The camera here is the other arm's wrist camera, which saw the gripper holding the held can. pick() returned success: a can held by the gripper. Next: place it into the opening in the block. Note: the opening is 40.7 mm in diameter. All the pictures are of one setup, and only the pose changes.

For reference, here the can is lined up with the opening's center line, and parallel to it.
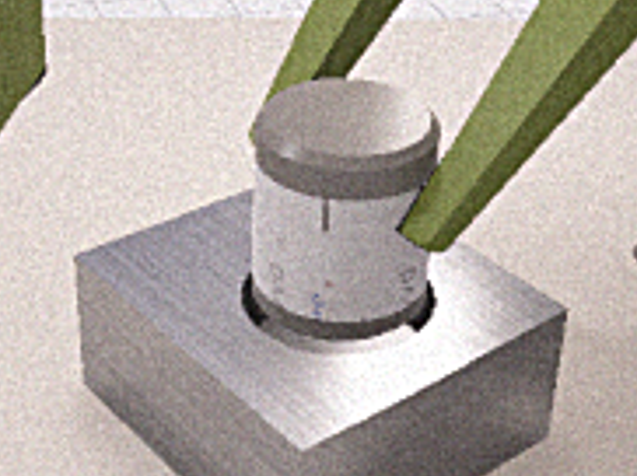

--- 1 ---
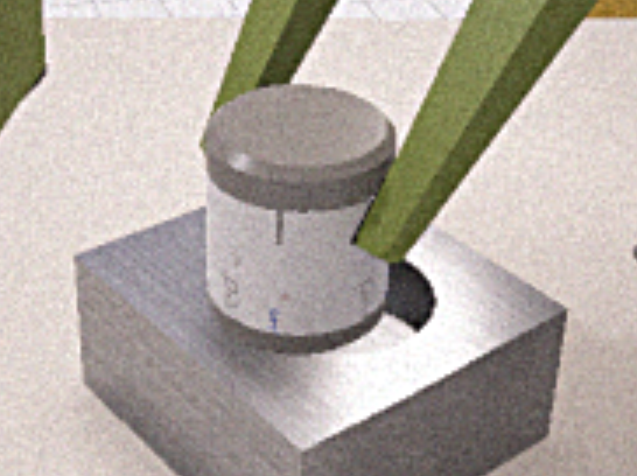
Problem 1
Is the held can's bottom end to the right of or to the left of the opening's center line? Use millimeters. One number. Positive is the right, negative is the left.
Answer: -8.4
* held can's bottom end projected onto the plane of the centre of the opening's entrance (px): (297, 312)
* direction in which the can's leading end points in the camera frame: [-0.05, 0.86, 0.51]

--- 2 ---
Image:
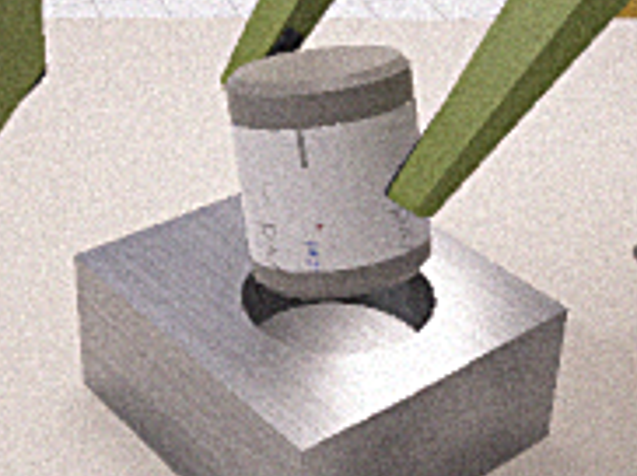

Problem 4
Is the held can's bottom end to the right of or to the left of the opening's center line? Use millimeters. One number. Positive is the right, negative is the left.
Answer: 0.8
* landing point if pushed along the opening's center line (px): (342, 312)
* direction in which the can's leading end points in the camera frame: [0.12, 0.95, 0.27]

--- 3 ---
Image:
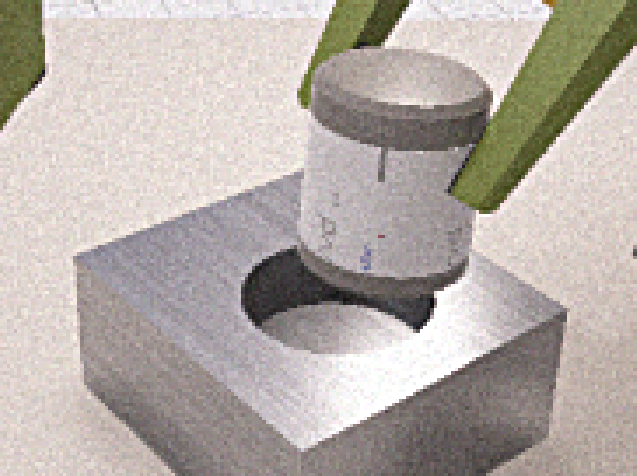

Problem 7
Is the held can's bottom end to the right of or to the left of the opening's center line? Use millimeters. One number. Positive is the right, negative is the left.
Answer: 8.5
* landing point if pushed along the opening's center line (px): (381, 276)
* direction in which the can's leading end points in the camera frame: [-0.10, 0.90, 0.42]

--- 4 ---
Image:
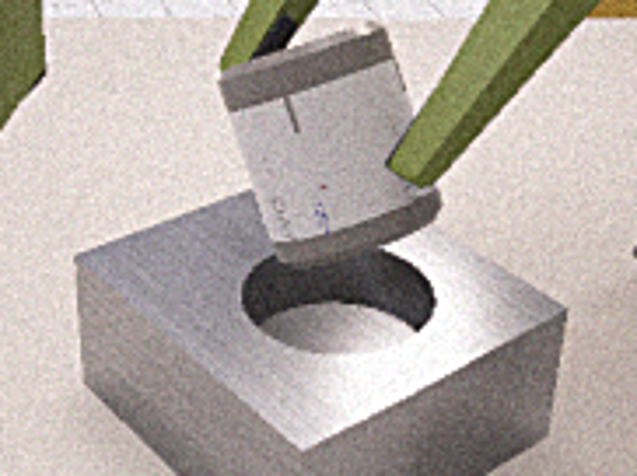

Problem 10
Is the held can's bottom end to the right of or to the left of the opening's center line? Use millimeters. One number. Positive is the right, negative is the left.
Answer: 4.4
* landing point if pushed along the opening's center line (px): (361, 284)
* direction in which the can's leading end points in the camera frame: [0.32, 0.94, 0.12]

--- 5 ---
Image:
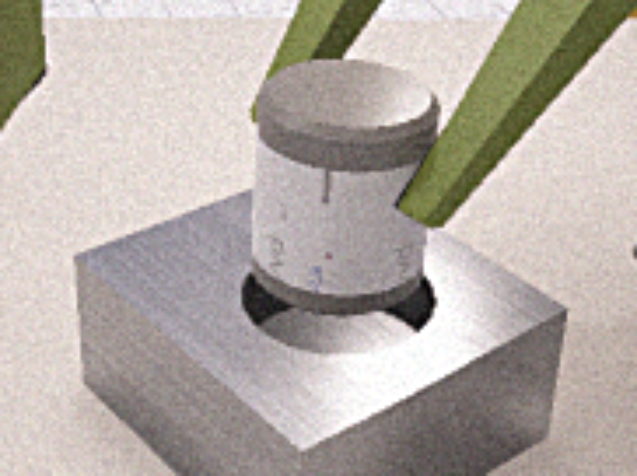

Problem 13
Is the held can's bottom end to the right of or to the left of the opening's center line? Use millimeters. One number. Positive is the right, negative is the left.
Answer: -0.8
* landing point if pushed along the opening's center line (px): (336, 280)
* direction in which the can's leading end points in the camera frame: [-0.08, 0.88, 0.47]

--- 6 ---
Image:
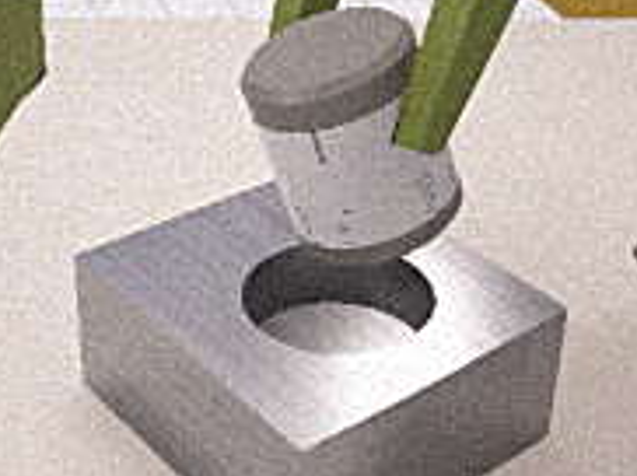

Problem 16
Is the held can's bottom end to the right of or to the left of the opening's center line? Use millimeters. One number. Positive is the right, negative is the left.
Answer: 8.3
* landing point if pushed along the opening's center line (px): (380, 265)
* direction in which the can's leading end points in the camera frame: [0.29, 0.82, 0.50]

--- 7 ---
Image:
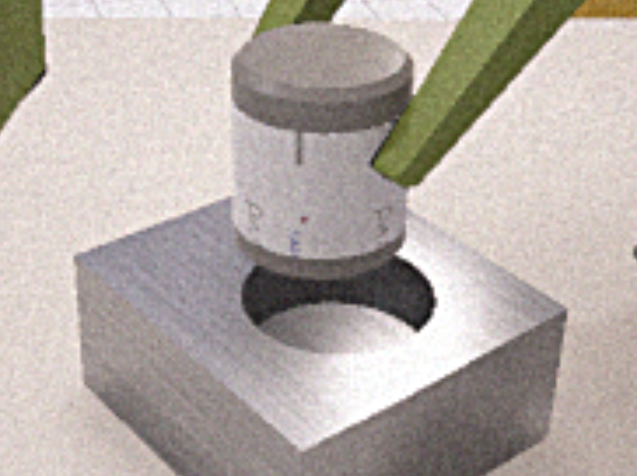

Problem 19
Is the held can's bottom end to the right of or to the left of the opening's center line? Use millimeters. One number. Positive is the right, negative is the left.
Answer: -4.6
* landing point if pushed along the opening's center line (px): (318, 272)
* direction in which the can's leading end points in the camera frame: [-0.03, 0.88, 0.48]
